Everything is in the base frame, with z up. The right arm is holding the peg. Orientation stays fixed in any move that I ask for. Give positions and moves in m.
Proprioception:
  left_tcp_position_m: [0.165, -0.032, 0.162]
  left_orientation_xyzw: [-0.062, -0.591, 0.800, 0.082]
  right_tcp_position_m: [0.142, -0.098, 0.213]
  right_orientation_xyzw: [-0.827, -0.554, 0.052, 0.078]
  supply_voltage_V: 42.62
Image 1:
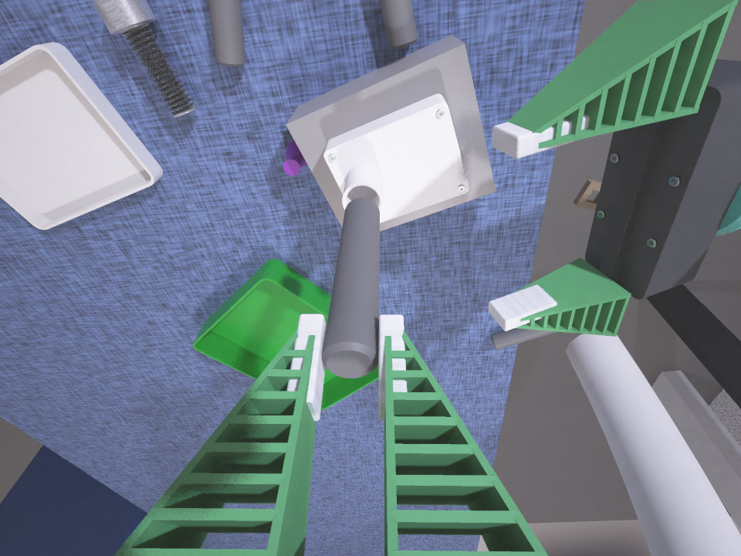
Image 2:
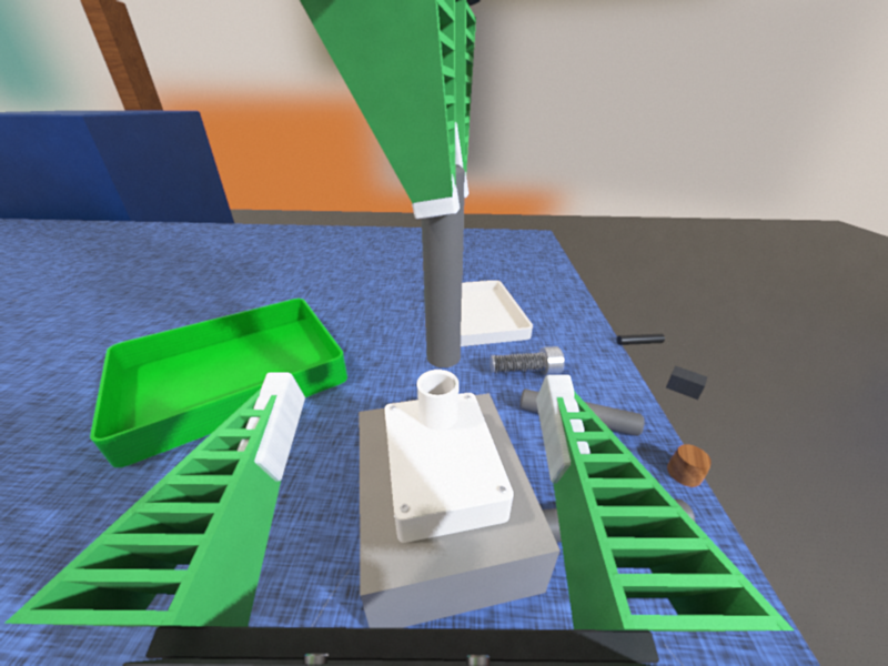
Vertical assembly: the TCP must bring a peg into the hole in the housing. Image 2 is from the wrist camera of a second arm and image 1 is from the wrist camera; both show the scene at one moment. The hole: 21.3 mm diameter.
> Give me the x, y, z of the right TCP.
[0.142, -0.098, 0.213]
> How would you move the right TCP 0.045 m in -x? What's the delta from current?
[-0.045, 0.000, 0.000]
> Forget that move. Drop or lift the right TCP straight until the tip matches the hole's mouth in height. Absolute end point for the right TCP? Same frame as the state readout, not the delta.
[0.142, -0.098, 0.193]
